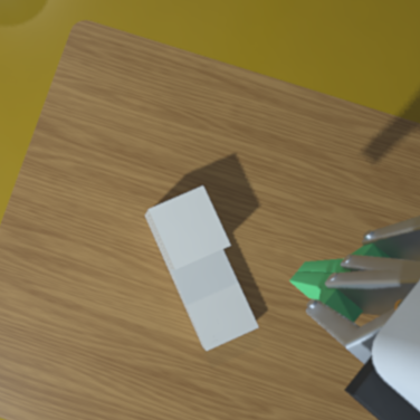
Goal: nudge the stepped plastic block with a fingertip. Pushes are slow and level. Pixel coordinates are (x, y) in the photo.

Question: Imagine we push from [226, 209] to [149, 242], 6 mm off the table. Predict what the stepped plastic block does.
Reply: It slides, and turns counterclockwise by about 50° (seen from above).

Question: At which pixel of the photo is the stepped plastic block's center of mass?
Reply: [194, 252]

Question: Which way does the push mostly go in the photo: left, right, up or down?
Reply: left
